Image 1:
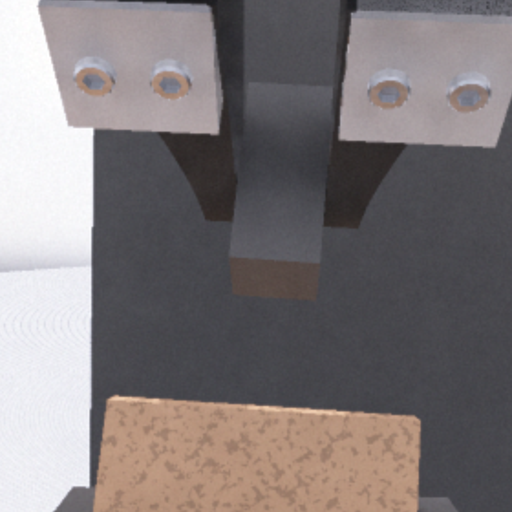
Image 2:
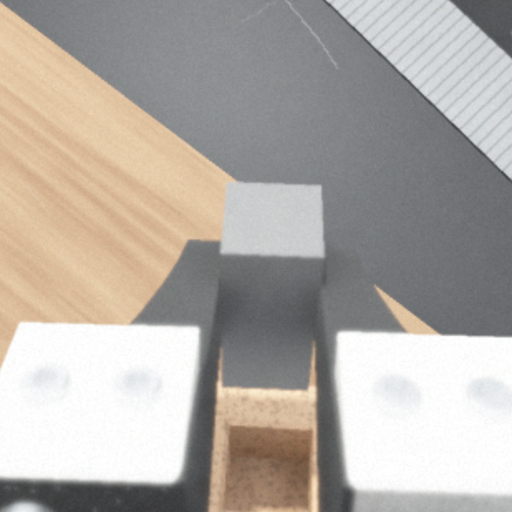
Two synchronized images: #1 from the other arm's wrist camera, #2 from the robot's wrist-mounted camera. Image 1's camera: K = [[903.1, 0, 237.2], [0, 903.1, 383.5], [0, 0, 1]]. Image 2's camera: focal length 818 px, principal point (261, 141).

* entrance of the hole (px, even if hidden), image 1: (270, 428)
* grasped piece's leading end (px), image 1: (274, 279)
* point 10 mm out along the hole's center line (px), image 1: (276, 352)
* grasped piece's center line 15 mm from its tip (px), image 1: (283, 186)
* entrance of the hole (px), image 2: (269, 466)
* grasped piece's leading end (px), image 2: (265, 352)
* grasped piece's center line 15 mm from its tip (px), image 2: (269, 286)
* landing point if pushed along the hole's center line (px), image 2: (263, 427)
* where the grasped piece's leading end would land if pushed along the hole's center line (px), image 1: (261, 437)
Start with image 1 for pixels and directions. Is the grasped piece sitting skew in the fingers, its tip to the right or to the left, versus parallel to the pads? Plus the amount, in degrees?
1° left
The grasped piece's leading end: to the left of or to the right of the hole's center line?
left
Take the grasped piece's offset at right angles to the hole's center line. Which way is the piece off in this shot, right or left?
It's off to the left.
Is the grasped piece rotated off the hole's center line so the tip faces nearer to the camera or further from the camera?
nearer
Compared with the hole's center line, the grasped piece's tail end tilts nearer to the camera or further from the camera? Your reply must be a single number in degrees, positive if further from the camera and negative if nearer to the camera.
3
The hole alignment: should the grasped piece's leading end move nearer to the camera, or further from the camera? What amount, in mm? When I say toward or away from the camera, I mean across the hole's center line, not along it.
6.6 mm nearer
